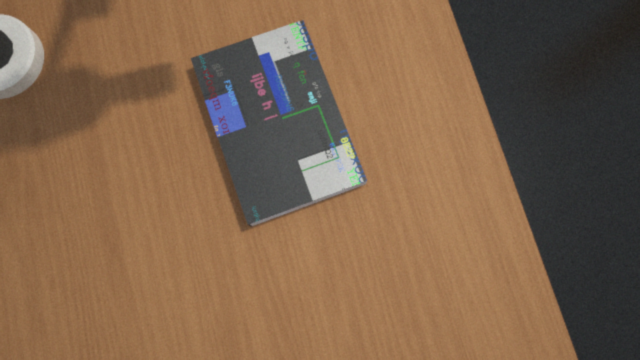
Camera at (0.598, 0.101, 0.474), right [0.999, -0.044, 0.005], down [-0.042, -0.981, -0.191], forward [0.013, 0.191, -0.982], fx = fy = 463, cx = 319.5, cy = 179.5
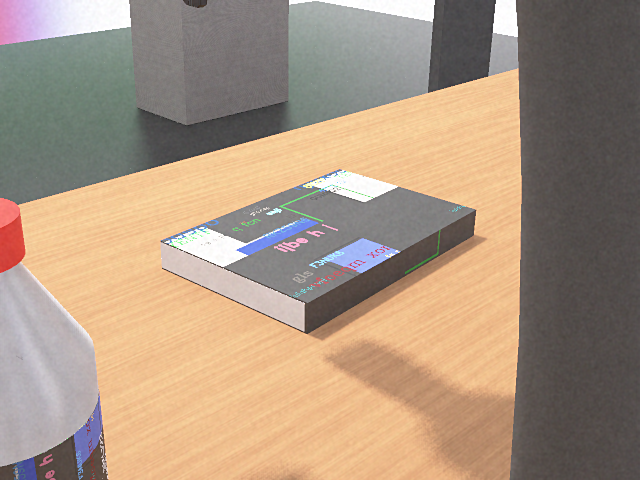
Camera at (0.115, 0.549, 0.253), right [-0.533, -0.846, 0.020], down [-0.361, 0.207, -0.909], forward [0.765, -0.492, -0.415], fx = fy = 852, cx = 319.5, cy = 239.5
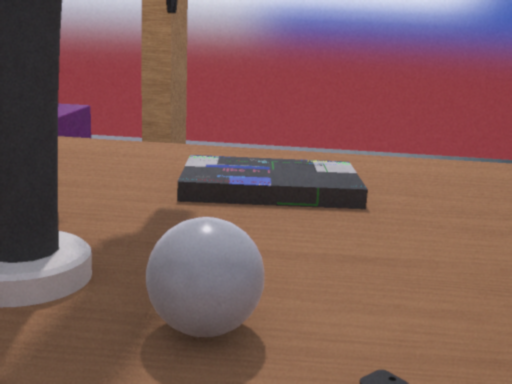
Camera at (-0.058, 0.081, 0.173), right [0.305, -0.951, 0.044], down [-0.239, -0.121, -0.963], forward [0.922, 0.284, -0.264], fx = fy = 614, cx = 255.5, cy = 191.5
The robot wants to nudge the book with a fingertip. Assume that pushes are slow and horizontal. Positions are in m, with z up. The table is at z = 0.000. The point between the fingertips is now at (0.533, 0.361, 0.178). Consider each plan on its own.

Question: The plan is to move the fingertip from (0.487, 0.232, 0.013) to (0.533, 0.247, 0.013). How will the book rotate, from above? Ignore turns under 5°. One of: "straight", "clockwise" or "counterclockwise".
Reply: straight

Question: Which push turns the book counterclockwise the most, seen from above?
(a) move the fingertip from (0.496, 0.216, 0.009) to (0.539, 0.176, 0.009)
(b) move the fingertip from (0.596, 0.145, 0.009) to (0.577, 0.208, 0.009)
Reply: (a)

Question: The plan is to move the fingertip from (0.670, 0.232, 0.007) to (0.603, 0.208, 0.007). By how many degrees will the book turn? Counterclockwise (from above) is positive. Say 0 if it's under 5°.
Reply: -20

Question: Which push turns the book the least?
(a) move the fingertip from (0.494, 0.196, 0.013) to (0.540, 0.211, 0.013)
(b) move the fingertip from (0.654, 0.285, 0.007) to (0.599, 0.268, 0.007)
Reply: (b)

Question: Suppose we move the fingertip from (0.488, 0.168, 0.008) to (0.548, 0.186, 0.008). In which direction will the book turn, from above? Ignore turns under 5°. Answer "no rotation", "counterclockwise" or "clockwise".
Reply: counterclockwise

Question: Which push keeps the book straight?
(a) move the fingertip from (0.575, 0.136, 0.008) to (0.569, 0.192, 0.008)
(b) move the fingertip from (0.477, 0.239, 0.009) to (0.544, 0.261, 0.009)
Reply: (a)

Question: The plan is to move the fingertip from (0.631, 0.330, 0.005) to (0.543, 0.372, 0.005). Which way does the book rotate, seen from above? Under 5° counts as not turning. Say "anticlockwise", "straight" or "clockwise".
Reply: anticlockwise

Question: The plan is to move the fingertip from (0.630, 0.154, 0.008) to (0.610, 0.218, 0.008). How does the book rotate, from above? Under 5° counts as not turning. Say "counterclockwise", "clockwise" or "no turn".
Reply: counterclockwise

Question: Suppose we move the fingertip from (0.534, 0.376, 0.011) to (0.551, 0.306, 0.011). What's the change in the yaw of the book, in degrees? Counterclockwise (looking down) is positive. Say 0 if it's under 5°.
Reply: 0

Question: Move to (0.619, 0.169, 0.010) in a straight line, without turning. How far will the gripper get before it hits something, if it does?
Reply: About 0.253 m

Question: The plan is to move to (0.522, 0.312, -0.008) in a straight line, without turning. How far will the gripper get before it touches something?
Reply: About 0.163 m
